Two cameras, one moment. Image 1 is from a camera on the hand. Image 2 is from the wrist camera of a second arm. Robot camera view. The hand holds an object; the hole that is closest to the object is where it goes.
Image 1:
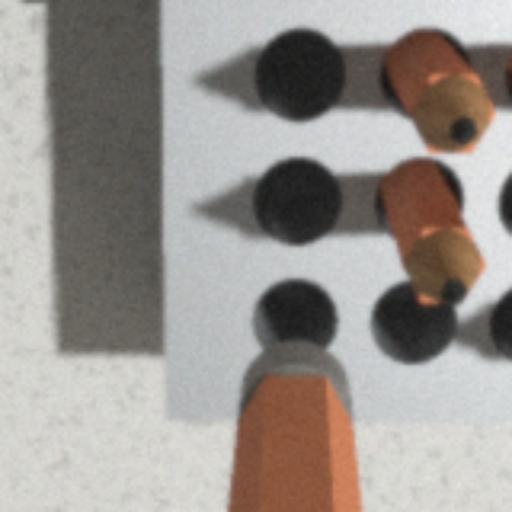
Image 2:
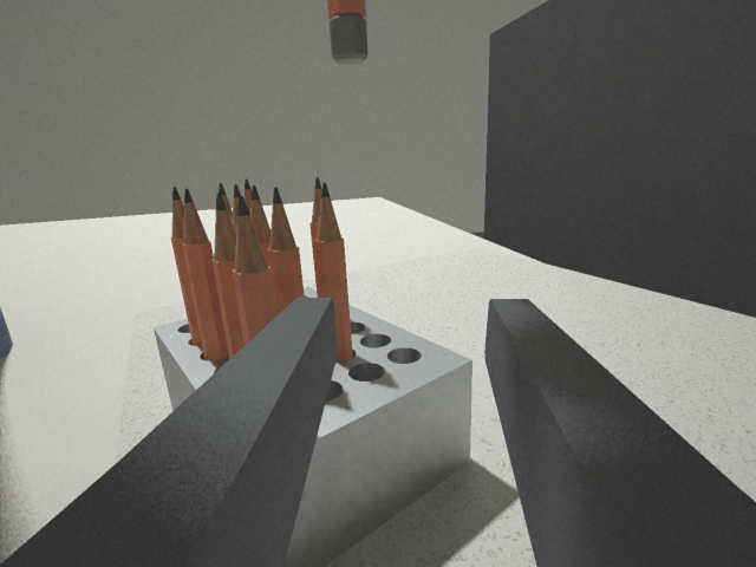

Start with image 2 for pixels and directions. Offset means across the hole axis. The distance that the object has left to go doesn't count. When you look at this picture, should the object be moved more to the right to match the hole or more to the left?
left
